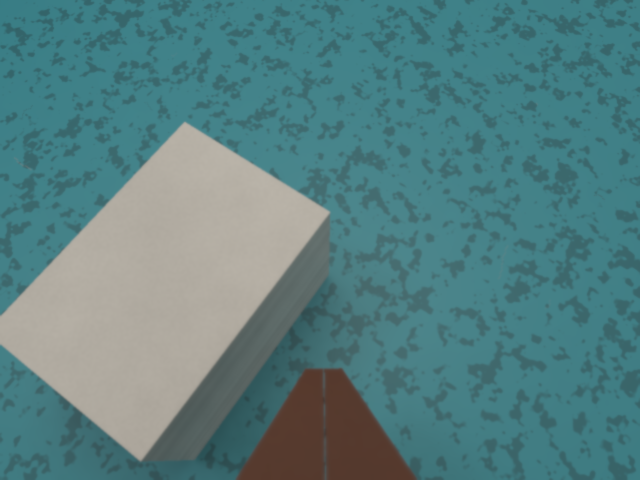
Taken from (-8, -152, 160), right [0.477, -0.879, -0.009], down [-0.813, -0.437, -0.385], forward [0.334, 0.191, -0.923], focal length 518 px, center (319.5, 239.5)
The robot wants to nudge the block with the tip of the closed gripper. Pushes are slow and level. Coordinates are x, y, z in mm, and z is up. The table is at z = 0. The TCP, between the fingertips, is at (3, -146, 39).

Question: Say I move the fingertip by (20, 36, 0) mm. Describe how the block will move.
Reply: It slides, and turns counterclockwise by about 25° (seen from above).

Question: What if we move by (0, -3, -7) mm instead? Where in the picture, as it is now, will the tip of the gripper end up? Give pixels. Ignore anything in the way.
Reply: (333, 400)
